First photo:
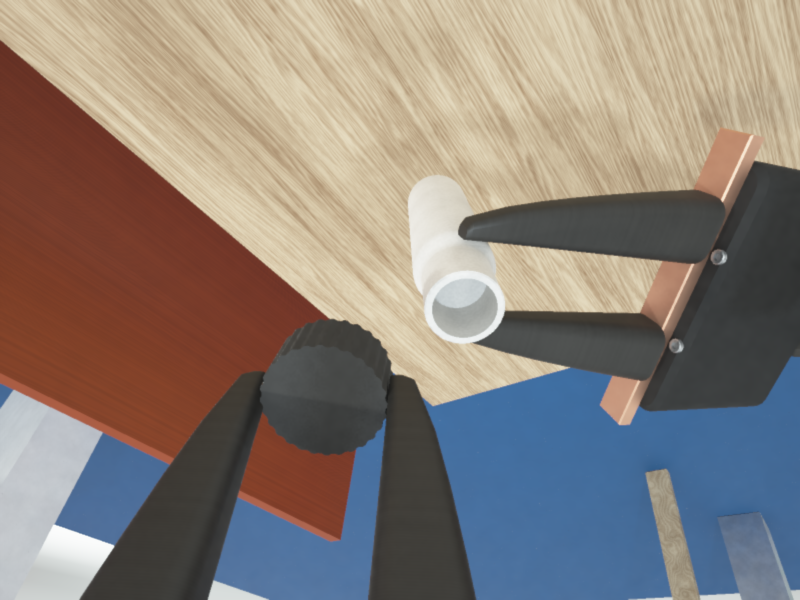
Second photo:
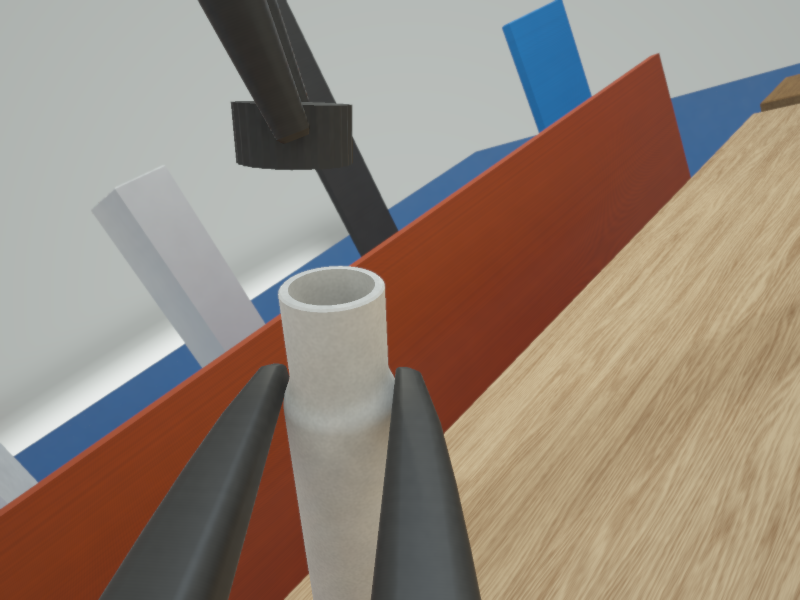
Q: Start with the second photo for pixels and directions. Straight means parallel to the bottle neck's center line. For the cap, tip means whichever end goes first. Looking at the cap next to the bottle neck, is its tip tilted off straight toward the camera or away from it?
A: Its tip is tilted off toward the camera.
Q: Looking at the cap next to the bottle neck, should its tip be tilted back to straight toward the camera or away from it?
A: Its tip should be tilted back away from the camera.
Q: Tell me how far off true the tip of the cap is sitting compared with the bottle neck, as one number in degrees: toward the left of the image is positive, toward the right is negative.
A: 3°
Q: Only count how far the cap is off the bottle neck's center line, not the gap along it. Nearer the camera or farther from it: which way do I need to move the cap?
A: Nearer the camera.
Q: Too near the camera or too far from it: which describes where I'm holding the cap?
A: Too far from it.
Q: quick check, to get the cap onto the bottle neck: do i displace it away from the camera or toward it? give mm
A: toward the camera, 32 mm
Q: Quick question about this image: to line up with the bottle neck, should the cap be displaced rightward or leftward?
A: It should be displaced rightward.
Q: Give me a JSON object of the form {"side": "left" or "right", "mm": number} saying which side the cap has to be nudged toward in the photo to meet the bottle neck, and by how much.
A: {"side": "right", "mm": 5}
